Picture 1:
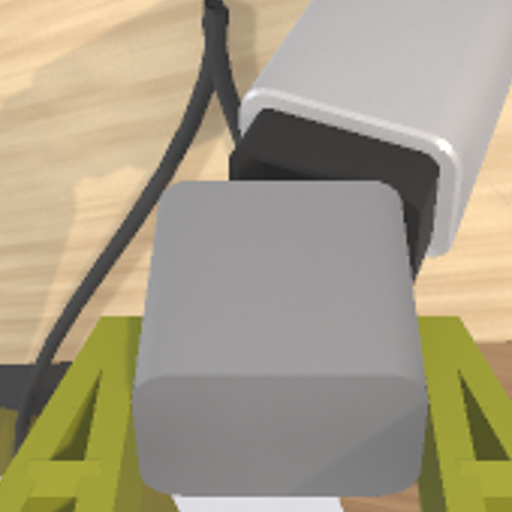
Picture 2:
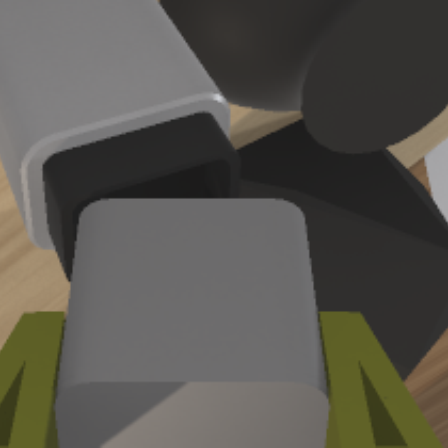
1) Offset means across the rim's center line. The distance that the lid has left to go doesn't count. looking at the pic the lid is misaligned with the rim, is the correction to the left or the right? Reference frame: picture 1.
to the right
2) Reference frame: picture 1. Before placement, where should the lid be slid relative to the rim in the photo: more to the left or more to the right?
It should be slid more to the right.
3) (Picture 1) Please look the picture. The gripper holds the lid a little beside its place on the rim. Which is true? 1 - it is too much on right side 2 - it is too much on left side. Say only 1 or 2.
2
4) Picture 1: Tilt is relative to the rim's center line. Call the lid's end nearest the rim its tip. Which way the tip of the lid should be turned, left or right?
It should be turned to the right.
